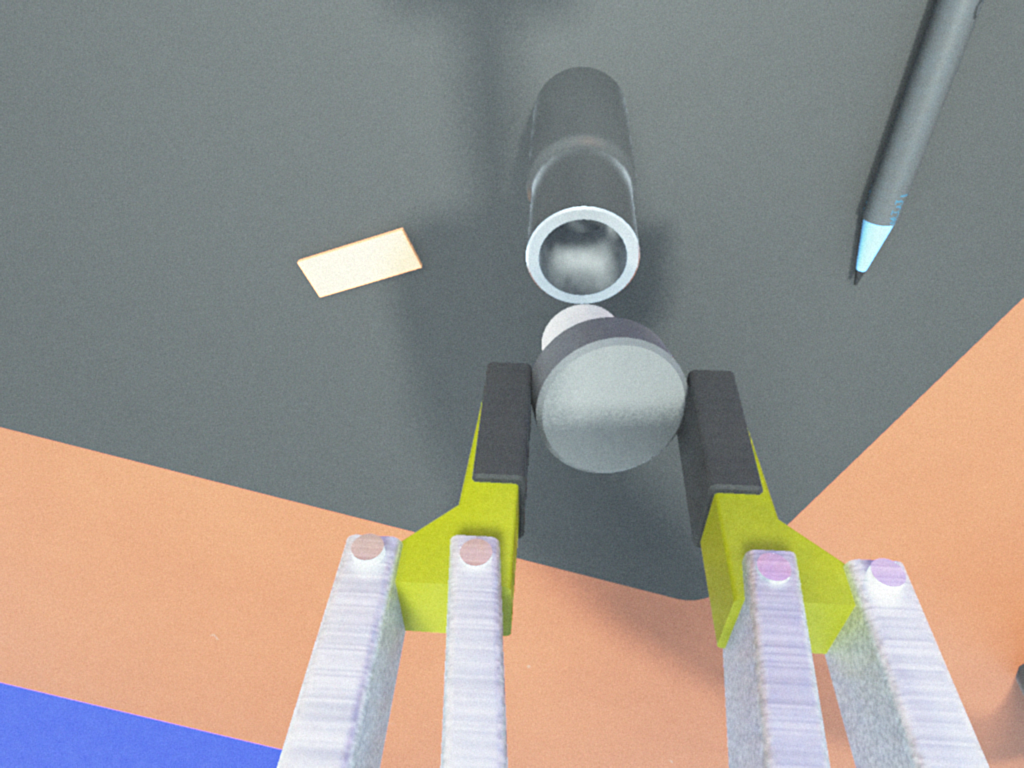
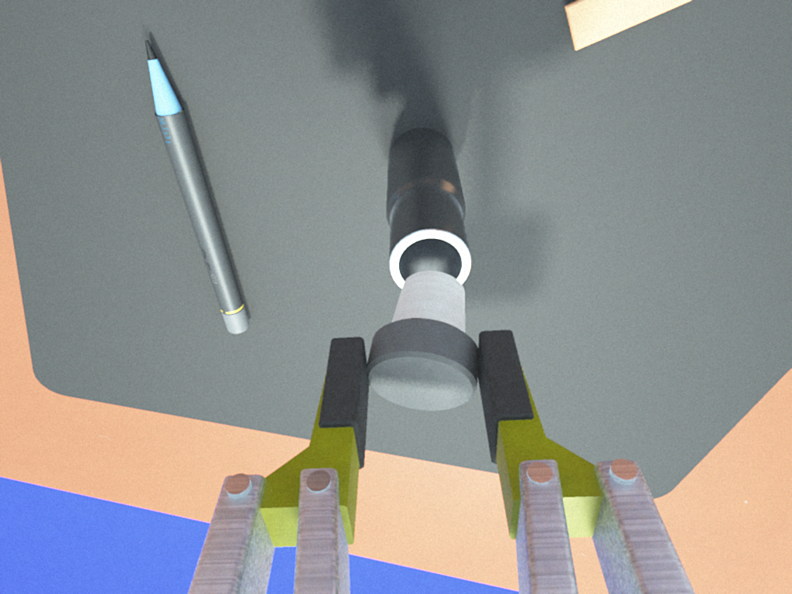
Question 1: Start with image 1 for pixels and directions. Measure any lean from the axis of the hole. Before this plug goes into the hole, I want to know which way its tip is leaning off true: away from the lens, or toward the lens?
Away from the lens
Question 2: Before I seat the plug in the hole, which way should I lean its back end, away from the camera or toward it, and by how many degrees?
Away from the camera, by 14 degrees.
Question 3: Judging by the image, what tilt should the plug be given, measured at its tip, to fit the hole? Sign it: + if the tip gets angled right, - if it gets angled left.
11°
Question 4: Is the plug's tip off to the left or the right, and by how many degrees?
The left, 11°
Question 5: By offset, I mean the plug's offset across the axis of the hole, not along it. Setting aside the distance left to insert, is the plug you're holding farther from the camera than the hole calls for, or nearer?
Farther
